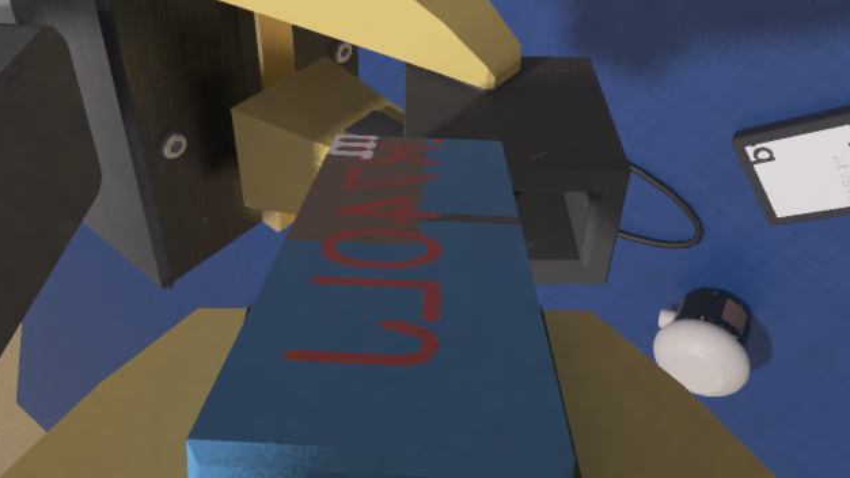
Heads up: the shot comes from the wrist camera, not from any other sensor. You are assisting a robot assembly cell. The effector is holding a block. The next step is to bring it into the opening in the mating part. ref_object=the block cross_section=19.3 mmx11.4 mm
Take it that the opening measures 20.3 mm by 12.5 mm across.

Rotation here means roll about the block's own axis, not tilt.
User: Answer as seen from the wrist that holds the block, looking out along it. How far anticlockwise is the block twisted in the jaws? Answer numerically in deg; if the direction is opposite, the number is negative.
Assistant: -1
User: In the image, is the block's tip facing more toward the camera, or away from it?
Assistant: Away
